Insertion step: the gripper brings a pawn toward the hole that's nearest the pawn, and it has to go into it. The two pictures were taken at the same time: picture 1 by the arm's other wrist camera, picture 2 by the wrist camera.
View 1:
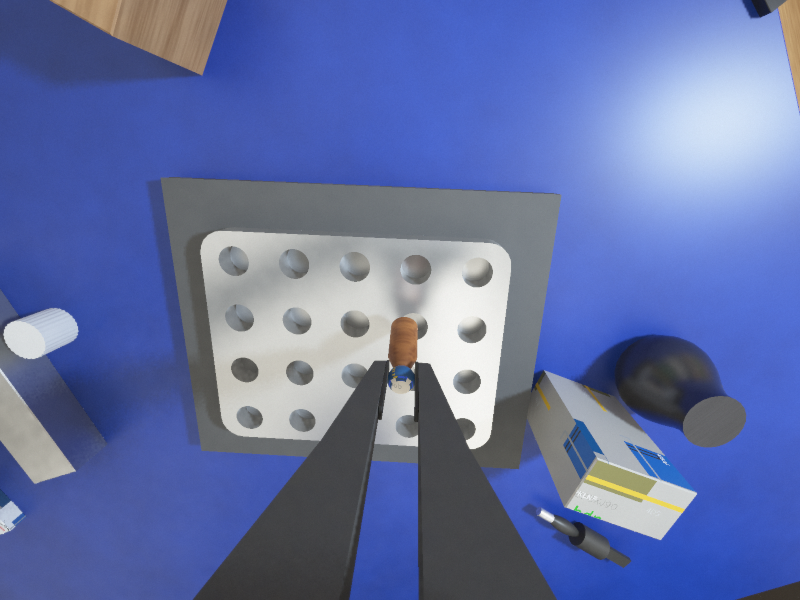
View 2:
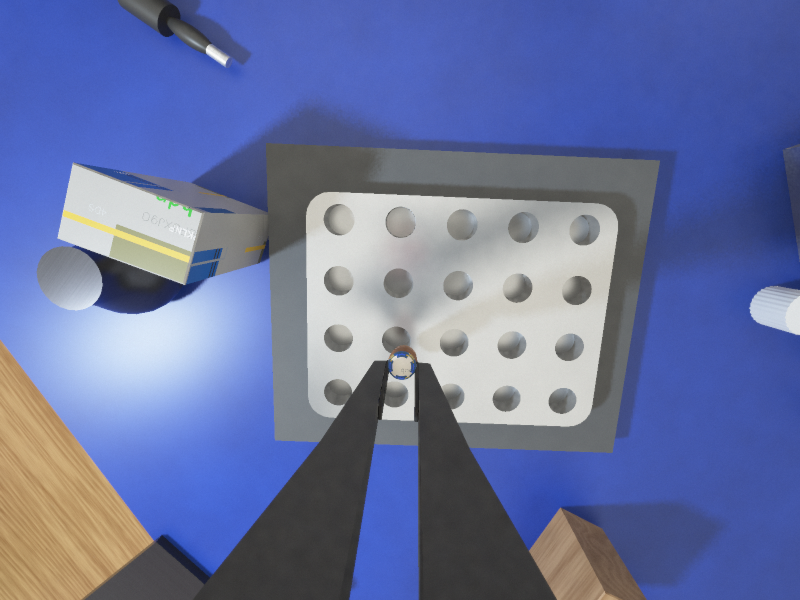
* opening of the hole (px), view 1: (413, 326)
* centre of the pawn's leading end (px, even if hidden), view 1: (404, 327)
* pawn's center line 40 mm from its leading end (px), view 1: (400, 386)
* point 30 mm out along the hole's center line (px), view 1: (411, 351)
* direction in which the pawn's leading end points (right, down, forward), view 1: [0.03, -0.55, 0.83]
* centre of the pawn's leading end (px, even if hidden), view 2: (403, 358)
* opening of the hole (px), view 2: (396, 340)
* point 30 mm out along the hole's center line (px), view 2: (394, 360)
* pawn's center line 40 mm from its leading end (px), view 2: (401, 366)
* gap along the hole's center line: 13.1 mm
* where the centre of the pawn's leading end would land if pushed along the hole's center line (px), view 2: (403, 349)
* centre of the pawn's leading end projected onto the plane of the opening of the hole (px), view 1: (405, 317)
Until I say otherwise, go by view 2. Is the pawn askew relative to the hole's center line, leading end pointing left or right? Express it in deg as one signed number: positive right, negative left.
1
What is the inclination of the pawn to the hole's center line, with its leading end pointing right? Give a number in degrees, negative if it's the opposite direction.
1
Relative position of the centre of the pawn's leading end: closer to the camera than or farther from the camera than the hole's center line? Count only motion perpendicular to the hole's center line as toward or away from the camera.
farther
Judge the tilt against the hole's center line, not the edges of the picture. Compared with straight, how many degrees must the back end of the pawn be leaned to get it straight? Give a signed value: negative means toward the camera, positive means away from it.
+15°
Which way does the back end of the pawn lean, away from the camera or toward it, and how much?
Toward the camera, 15 degrees.
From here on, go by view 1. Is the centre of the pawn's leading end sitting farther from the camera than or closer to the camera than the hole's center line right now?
closer
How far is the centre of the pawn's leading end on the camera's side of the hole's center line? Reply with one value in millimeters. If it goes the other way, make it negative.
4.7
